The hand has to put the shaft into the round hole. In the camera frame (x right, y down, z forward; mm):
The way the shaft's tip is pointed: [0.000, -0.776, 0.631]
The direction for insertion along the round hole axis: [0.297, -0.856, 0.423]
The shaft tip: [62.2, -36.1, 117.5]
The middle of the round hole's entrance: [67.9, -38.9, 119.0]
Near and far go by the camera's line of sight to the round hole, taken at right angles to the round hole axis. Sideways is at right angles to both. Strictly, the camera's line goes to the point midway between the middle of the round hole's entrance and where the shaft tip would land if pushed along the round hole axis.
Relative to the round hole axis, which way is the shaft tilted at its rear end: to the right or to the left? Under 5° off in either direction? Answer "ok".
right
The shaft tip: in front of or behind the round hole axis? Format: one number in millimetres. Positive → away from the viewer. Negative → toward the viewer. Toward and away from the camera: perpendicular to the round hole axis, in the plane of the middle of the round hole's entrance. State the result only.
-1.8
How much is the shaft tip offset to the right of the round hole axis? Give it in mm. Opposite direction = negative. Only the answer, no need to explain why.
-4.2
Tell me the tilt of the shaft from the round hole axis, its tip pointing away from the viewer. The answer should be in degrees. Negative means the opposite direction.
5.8
